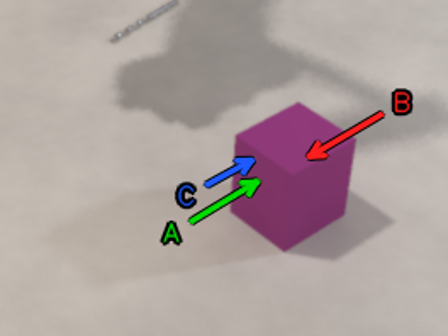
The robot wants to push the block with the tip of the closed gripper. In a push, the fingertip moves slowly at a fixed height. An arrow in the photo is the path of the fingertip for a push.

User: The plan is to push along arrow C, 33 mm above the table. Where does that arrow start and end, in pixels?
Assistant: From (207, 184) to (251, 160)

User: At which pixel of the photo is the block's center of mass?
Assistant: (291, 176)

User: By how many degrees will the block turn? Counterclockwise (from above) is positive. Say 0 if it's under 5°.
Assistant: -33
